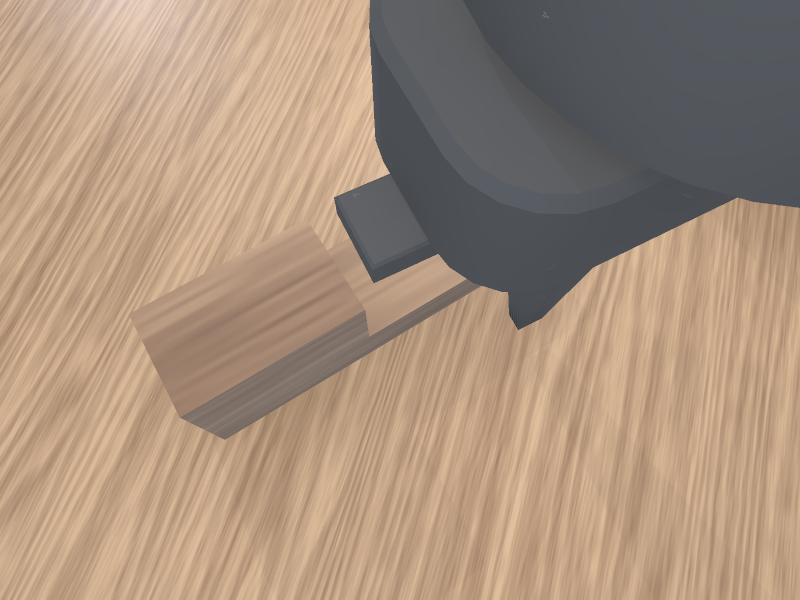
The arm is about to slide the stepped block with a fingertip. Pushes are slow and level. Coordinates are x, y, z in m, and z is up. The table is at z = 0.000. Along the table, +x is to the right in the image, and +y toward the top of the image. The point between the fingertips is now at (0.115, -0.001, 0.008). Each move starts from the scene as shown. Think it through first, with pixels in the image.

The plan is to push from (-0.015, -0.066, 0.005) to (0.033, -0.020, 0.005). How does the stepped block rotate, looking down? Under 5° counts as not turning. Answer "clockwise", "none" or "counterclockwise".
Center of mass: (327, 304)
Path: (103, 527) to (275, 376)
Looking along the push, its line passes 0.003 m right of the center of mass.
That leaves almost no lever to turn it.
Answer: none

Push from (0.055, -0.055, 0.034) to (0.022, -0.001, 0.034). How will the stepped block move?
Center of mass: (327, 304)
Path: (329, 481) to (222, 290)
Looking along the push, its line passes 0.026 m left of the center of mass.
Pushing on the left turns it clockwise.
Answer: It slides, and turns clockwise by about 25° (seen from above).

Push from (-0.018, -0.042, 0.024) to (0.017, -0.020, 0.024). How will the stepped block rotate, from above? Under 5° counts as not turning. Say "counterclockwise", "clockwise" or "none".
Center of mass: (327, 304)
Path: (75, 437) to (210, 360)
The line of the push goes through the center of mass.
That leaves almost no lever to turn it.
Answer: none
